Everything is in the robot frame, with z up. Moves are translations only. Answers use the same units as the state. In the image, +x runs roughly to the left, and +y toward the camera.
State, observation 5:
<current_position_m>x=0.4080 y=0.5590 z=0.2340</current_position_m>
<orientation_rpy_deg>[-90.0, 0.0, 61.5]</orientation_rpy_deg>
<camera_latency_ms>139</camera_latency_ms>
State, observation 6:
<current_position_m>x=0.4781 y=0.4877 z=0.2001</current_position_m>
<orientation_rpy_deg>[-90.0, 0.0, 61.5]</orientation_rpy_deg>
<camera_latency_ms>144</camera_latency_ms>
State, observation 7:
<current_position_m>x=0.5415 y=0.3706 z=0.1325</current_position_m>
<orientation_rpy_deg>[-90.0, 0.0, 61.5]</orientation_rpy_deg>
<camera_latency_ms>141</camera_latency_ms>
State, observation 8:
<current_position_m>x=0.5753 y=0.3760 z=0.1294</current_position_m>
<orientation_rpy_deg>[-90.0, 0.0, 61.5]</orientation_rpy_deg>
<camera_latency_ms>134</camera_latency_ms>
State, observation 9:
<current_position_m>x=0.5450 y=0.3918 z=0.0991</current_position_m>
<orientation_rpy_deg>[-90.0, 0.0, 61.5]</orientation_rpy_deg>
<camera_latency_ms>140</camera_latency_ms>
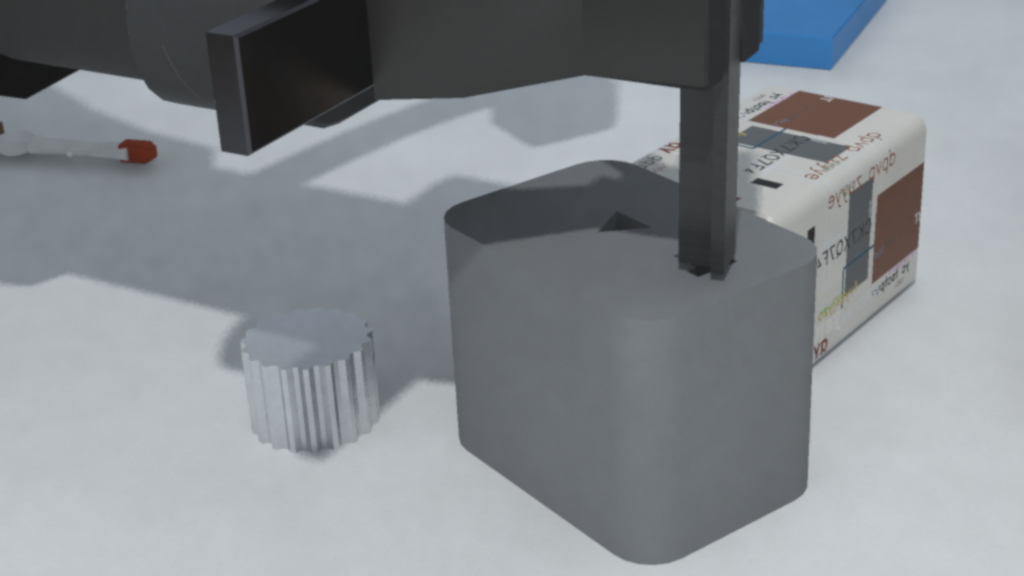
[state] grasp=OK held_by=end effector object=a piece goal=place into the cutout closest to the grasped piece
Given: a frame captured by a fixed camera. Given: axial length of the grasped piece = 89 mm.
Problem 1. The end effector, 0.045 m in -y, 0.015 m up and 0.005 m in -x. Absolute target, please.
x=0.5400 y=0.3468 z=0.1141
